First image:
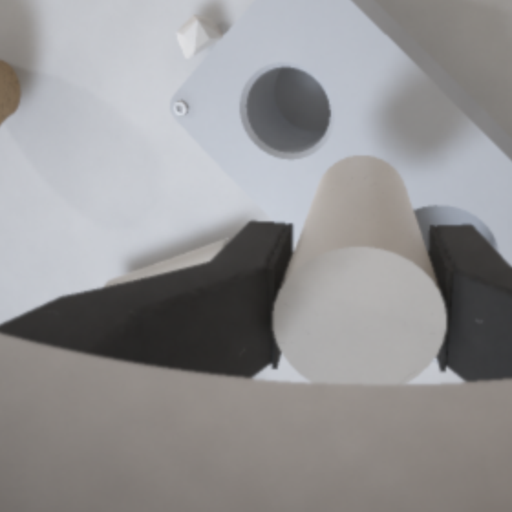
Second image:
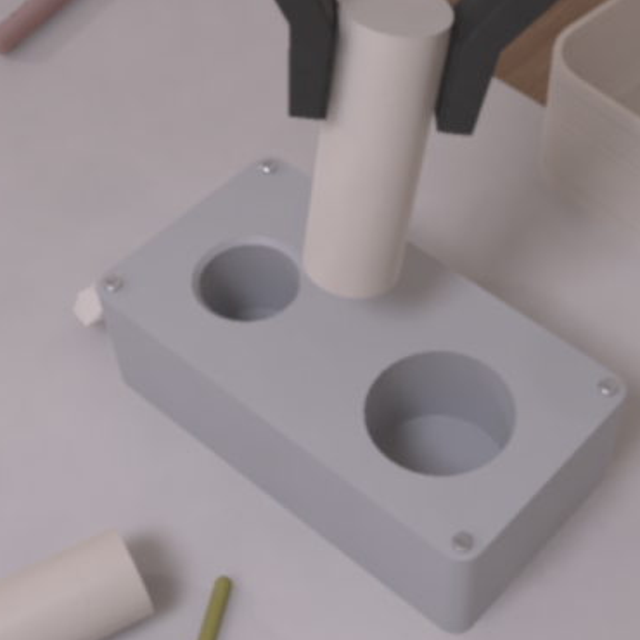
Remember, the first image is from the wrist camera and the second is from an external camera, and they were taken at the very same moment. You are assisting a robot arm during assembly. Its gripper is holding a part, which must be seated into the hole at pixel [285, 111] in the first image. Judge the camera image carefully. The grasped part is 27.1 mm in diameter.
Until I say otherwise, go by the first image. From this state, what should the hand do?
Swing the part's rear end 9.5° to the left and 7.5° toward the bottom of the picture, pivoting on its leading end. Move the part 30.7 mm to the left and 19.5 mm toward the top of the picture. Then guide it straight in.
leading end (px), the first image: (361, 199)
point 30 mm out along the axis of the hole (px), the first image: (255, 134)
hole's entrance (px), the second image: (249, 278)
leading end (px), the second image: (351, 265)
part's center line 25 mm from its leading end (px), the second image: (363, 193)
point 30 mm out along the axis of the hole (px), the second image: (239, 208)
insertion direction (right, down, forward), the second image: [-0.03, 0.59, 0.81]
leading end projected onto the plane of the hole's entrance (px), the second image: (353, 324)
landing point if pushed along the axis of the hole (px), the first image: (374, 171)
